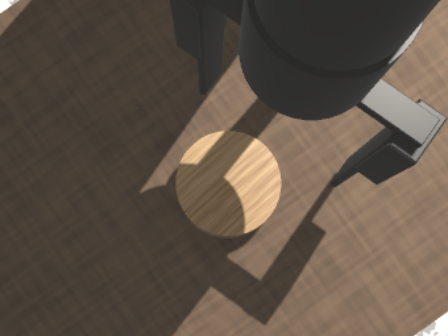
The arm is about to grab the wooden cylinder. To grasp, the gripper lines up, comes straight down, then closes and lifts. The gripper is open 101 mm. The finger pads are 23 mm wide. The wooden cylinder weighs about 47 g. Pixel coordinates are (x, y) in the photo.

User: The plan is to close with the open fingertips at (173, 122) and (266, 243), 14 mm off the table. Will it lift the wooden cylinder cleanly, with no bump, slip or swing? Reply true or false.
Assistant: true
